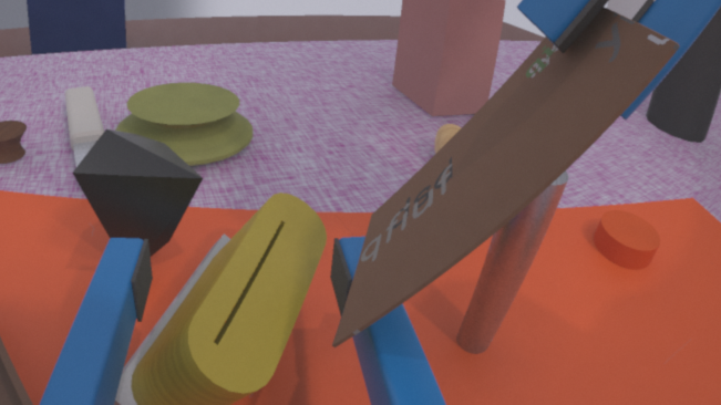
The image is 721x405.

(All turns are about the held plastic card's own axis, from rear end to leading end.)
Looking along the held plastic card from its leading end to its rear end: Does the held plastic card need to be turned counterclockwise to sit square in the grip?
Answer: yes
